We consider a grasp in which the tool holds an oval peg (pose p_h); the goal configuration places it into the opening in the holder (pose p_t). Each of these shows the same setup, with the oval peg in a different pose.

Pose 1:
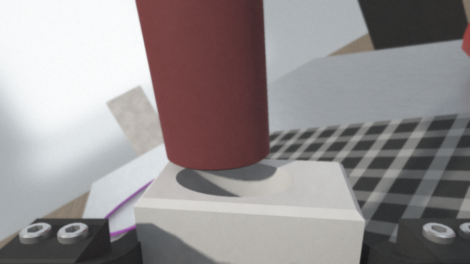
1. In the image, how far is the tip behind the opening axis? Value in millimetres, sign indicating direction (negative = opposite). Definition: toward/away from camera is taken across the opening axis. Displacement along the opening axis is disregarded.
8.5

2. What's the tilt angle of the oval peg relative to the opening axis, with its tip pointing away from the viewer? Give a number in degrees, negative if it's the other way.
6

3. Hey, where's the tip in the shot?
[218, 155]

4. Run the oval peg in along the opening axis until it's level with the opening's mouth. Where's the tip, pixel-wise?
[218, 165]

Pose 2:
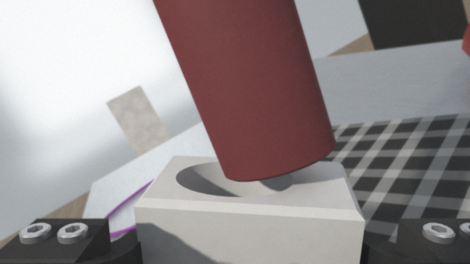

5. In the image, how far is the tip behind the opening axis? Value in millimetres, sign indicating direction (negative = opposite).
-1.3

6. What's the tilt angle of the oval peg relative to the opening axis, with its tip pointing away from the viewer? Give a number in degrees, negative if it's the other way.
-1

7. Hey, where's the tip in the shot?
[279, 162]

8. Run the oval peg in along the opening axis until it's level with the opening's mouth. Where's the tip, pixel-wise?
[279, 180]

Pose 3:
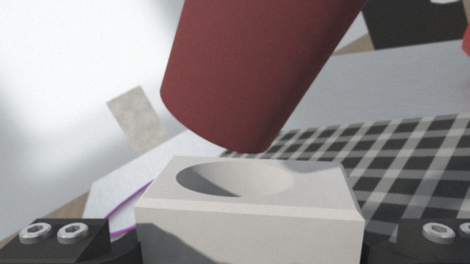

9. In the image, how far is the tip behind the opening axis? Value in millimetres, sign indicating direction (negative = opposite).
-3.5

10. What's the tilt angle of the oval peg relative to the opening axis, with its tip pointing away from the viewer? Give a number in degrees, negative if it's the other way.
26

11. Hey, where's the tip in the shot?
[214, 117]

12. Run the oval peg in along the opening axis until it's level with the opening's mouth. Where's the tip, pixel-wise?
[216, 183]

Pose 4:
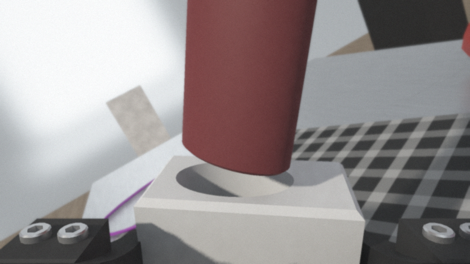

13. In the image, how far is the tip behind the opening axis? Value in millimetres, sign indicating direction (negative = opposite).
-4.0

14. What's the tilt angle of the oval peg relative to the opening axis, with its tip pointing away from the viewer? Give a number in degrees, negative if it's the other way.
1

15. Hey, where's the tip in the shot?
[233, 155]

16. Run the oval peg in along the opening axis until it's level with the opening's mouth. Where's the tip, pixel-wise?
[233, 183]

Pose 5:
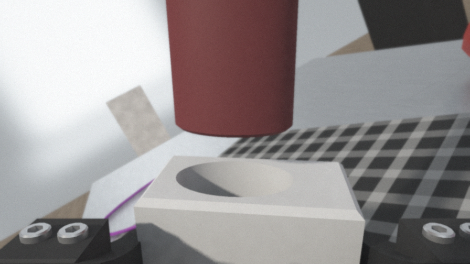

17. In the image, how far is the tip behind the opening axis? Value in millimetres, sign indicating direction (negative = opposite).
0.0

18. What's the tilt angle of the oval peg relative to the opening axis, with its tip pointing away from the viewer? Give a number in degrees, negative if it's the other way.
0

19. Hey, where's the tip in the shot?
[233, 126]

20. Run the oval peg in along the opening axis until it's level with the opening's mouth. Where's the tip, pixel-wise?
[234, 177]

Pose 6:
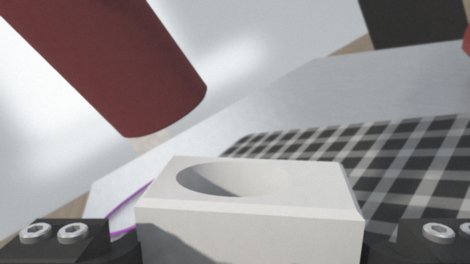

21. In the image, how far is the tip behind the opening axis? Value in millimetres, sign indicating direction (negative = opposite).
13.2

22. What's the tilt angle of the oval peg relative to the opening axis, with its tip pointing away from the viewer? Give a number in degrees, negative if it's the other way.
16

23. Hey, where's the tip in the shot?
[164, 112]

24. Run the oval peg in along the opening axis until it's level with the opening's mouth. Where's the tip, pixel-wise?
[169, 162]

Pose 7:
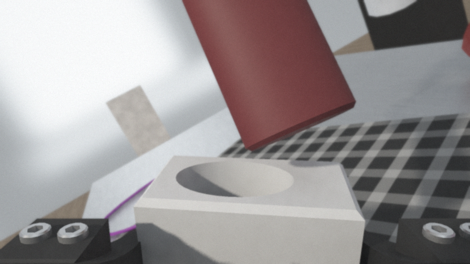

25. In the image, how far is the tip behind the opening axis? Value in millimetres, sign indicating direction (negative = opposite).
-0.5

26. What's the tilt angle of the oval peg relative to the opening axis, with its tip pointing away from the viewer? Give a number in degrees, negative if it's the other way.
-25

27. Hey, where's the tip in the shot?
[302, 129]

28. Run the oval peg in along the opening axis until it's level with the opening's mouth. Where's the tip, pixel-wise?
[299, 180]
